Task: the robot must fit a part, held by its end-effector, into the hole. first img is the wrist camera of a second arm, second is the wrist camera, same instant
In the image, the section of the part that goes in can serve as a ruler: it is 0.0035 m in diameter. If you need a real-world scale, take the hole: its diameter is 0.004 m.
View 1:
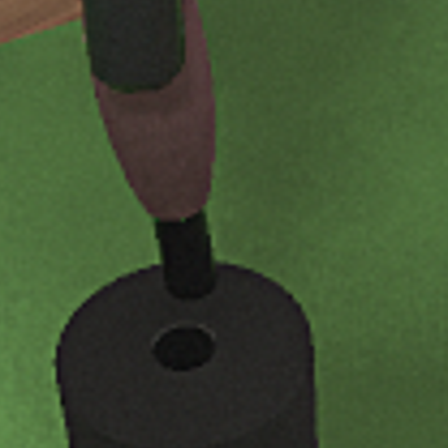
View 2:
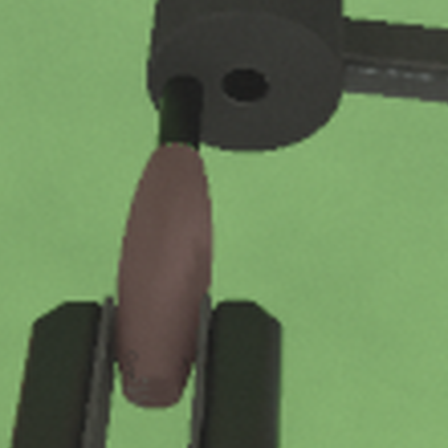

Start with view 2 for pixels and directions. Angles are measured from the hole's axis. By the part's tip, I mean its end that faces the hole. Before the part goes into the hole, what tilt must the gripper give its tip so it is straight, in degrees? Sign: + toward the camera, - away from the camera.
-3°
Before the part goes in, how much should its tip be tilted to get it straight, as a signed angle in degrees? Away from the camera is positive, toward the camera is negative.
+3°
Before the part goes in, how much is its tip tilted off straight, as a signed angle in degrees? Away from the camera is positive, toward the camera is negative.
-3°
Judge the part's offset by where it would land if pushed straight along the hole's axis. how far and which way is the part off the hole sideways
5.1 mm left
